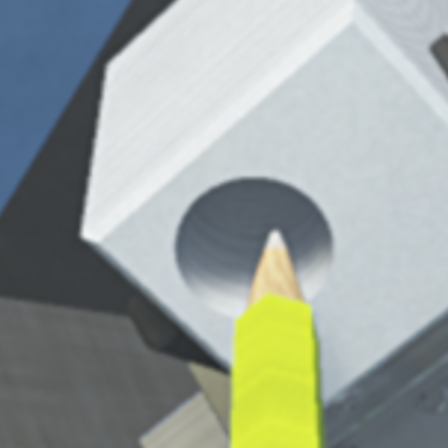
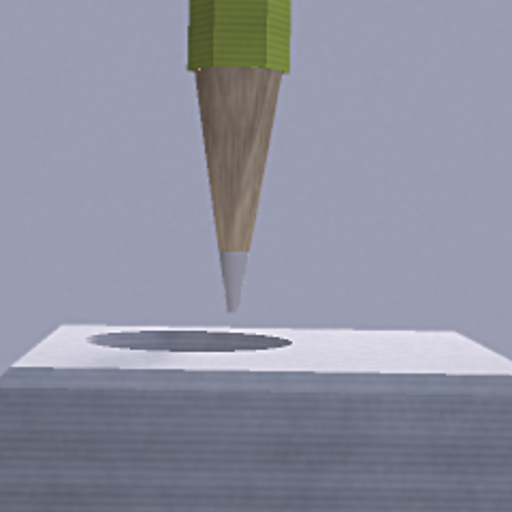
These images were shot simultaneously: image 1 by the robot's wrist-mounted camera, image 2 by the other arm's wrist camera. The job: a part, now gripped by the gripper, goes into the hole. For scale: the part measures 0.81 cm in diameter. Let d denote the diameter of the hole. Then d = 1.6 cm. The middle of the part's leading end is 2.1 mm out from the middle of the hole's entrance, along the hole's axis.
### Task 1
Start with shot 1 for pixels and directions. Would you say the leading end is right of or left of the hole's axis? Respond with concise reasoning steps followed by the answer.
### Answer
Leading end at [275, 235], hole at [254, 249]
Gap along the axis ≈ 2.1 mm
Pushed straight in, it lands at [275, 225]
Its miss has a component of 21.4 px right
Scale that way ≈ 10.09 px/mm
Offset = 21.4 / 10.09 = 2.1 mm
=> right
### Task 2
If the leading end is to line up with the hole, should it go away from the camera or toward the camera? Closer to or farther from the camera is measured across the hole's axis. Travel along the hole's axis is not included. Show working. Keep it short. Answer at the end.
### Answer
Shot 1: leading end at [275, 235], hole at [254, 249]
Shot 2: leading end at [232, 312], hole at [188, 340]
Let g be the gap along the axis, d the offset away from shot 1's camera, and s the offset to the right in shot 1
s ≈ 2.1 mm
In shot 1 it looks -1.4 mm out along the axis: 0.47 g + 0.88 d - 0.01 s = -1.4
In shot 2 it looks 2.2 mm out along the axis: 1.0 g - 0.07 d - 0.07 s = 2.2
Solving: g = 2.2 mm, d = -2.7 mm
=> away
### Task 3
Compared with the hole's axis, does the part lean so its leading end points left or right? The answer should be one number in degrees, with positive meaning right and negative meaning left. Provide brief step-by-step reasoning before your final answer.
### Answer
Leading end at [275, 235]
30 mm back along its center line: [278, 398]
If it were straight, that would be at [278, 399]
The difference has a component of 0.4 px left
At about 11.73 px/mm, that's 0.4 / 11.73 = 0.0 mm
Its rear end leans asin(0.0 / 30) = 0° that way
=> 0
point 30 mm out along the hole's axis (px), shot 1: [254, 412]
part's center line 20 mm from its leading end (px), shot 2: [238, 55]
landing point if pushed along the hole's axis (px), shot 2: [232, 340]
